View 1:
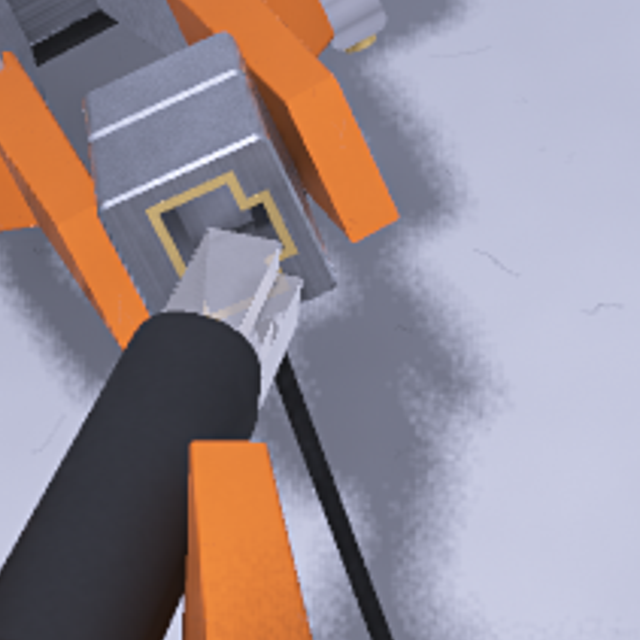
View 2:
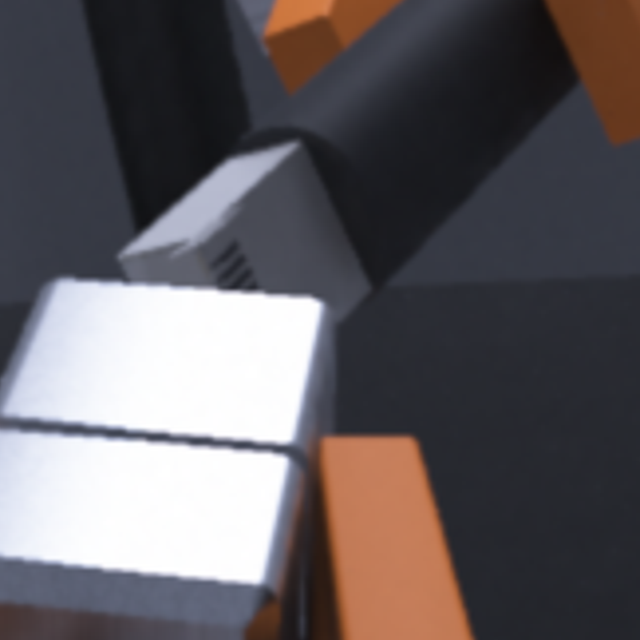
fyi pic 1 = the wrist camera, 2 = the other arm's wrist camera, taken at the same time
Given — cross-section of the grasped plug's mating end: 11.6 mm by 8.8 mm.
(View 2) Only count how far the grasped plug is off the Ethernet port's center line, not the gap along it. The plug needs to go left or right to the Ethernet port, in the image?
Right
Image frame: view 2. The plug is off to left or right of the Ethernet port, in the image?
Left
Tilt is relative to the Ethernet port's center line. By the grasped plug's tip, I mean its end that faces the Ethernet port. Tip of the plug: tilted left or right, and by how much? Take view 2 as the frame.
Left by 20°
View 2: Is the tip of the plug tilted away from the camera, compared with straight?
Yes
